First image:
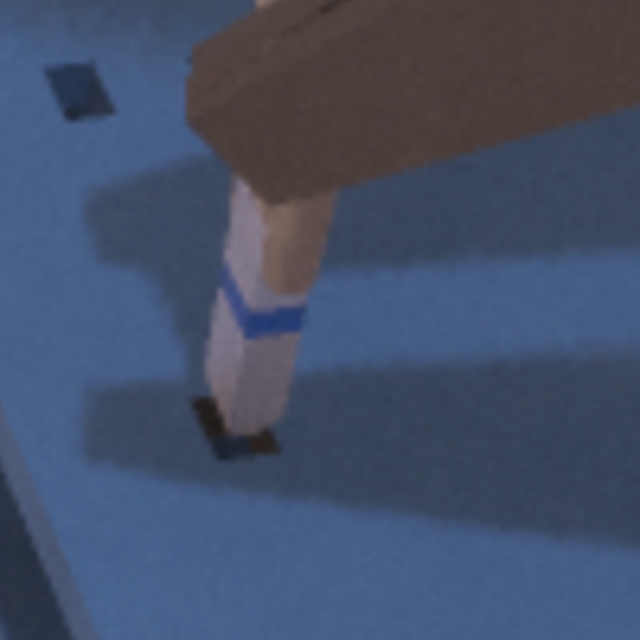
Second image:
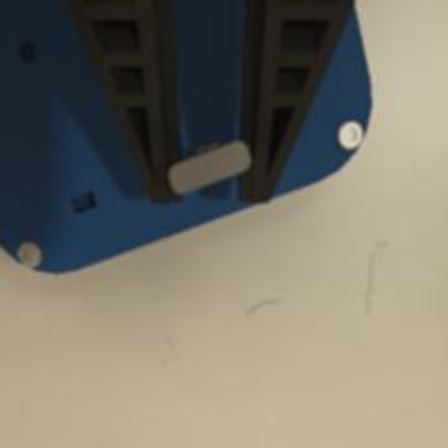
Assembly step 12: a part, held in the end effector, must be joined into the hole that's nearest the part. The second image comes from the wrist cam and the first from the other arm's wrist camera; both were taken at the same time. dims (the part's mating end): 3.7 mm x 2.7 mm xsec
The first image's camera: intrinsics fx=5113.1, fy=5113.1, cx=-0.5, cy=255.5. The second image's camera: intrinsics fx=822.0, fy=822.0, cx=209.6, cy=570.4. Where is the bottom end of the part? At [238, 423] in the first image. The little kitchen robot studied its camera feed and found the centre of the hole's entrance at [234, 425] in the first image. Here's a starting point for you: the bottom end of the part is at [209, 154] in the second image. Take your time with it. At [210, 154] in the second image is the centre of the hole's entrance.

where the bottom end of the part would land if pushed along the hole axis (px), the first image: [237, 425]
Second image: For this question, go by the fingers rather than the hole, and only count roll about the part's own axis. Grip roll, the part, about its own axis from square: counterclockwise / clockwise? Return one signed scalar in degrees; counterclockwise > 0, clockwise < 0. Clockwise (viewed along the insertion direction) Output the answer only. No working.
18.7
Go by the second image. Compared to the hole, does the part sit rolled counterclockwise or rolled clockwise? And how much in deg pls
0.0 deg
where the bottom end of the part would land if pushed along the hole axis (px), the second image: [209, 153]
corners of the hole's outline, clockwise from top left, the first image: [188, 399], [252, 390], [281, 452], [216, 461]
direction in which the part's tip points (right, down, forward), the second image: [0.00, -0.48, 0.87]
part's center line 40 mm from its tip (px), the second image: [209, 166]
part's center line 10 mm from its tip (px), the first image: [267, 266]
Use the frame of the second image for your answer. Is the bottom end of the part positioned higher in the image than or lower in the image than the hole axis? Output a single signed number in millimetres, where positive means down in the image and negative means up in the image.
-0.1
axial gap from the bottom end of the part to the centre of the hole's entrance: 0.2 mm
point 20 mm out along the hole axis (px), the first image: [295, 103]
